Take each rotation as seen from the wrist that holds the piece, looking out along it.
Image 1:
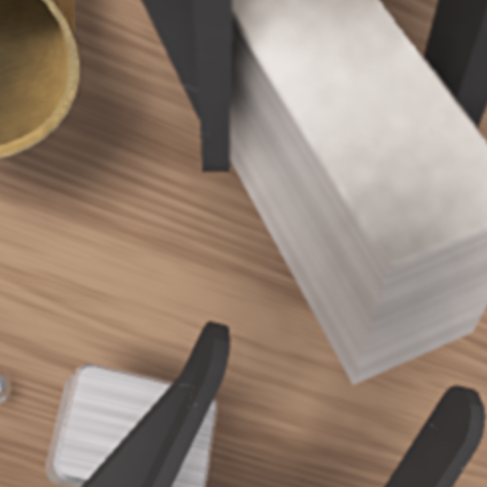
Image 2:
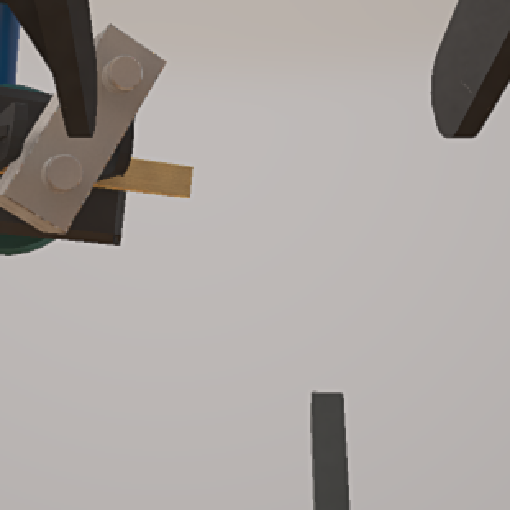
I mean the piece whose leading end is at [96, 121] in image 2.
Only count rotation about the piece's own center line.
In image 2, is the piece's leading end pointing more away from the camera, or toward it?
toward

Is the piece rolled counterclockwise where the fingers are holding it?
yes
